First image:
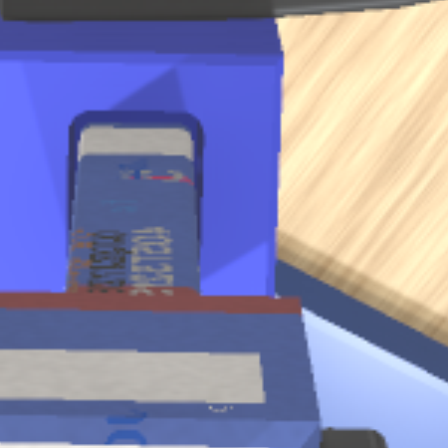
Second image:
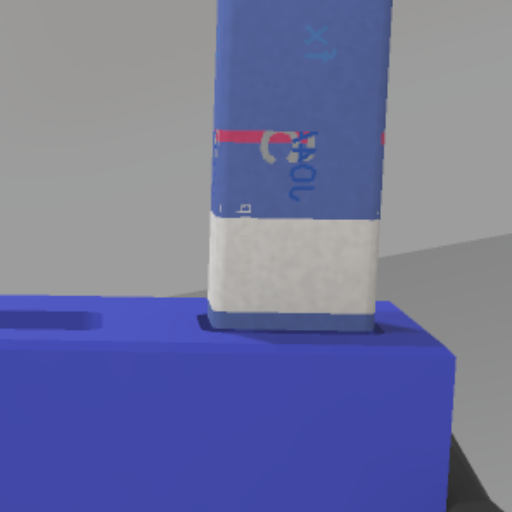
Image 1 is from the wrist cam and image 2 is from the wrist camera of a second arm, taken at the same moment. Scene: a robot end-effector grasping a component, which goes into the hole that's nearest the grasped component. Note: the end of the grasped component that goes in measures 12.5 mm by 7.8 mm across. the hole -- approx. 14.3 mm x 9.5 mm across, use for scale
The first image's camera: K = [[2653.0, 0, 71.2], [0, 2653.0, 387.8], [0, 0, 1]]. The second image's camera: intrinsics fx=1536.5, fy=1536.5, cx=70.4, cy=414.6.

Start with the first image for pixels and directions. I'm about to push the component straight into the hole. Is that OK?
Yes. It's lined up and straight, so slide it straight in.
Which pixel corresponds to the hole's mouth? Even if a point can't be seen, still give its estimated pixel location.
(134, 209)
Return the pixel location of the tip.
(134, 209)
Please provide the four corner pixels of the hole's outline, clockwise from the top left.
(68, 109), (204, 112), (199, 306), (66, 304)
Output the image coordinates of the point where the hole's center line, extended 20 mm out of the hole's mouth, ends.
(132, 294)
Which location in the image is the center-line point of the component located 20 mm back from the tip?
(132, 295)
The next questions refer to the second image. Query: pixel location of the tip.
(288, 322)
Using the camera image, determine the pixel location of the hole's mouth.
(288, 324)
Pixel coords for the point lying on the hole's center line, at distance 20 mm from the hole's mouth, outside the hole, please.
(299, 65)
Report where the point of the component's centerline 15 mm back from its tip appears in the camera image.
(296, 130)
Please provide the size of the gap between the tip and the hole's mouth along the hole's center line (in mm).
0
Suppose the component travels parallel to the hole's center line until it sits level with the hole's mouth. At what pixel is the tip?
(288, 324)
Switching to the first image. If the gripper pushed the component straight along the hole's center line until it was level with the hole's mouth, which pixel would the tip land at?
(134, 209)
